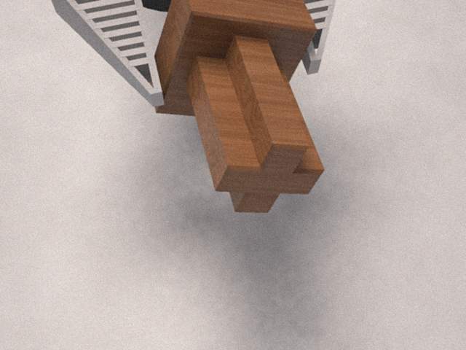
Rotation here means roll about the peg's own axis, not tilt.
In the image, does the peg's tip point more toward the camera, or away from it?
toward

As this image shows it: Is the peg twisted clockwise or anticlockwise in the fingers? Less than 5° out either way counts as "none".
clockwise

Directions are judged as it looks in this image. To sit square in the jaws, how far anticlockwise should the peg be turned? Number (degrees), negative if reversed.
22.7

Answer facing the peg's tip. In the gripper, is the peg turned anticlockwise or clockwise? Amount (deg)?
22.7° clockwise

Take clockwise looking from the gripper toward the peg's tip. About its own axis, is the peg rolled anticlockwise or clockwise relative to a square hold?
anticlockwise
